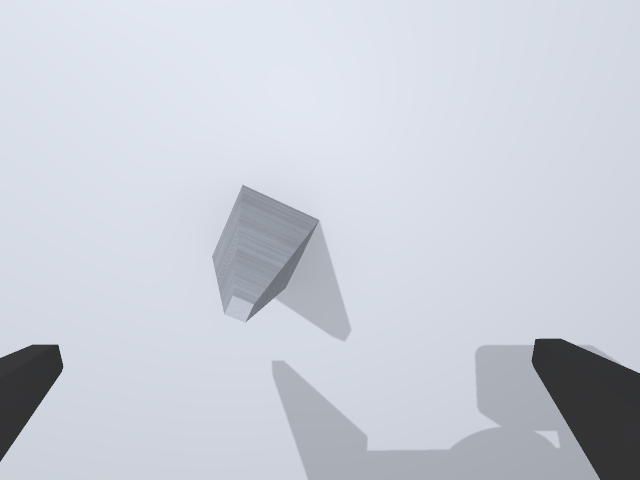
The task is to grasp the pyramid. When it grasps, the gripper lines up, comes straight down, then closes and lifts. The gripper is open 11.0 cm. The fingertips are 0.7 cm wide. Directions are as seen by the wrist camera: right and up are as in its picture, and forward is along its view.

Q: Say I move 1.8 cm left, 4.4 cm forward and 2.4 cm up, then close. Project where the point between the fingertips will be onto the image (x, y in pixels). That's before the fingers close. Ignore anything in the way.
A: [250, 247]

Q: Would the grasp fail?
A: Yes.
